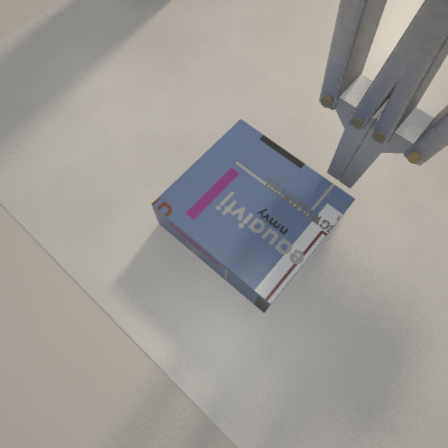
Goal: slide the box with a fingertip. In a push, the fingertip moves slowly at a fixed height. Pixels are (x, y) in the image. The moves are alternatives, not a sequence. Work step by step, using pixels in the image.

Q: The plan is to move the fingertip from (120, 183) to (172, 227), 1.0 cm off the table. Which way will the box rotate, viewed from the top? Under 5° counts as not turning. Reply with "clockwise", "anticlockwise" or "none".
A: Center of mass: (252, 212)
Looking along the push, its line passes 3.1 cm right of the center of mass.
Pushing on the right turns it counterclockwise.
Answer: anticlockwise

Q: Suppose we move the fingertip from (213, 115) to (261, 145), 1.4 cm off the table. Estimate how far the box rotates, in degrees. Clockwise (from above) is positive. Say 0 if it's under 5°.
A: Center of mass: (252, 212)
Looking along the push, its line passes 3.3 cm left of the center of mass.
Pushing on the left turns it clockwise.
Answer: 18

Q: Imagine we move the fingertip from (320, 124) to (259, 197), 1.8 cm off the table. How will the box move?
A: Center of mass: (252, 212)
Looking along the push, its line passes 0.1 cm right of the center of mass.
That leaves almost no lever to turn it.
Answer: It slides along with almost no turn.

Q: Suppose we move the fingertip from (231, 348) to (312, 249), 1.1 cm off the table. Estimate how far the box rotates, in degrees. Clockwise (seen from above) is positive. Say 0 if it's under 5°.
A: Center of mass: (252, 212)
Looking along the push, its line passes 3.3 cm right of the center of mass.
Pushing on the right turns it counterclockwise.
Answer: -39

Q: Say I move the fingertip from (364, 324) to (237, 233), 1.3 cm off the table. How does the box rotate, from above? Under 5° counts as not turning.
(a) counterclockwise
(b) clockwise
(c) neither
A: Center of mass: (252, 212)
Looking along the push, its line passes 1.4 cm left of the center of mass.
Pushing on the left turns it clockwise.
Answer: b
